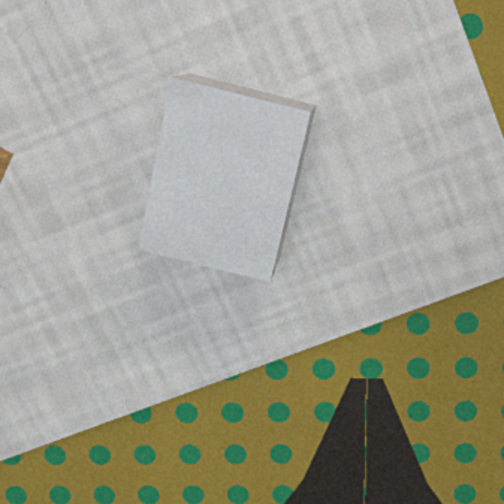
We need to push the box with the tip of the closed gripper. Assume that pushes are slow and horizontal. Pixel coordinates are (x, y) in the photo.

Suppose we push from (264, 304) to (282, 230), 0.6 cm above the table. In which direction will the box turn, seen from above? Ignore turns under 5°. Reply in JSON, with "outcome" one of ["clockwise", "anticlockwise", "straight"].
{"outcome": "anticlockwise"}

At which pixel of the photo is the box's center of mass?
(229, 175)

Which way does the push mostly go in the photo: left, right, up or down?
up
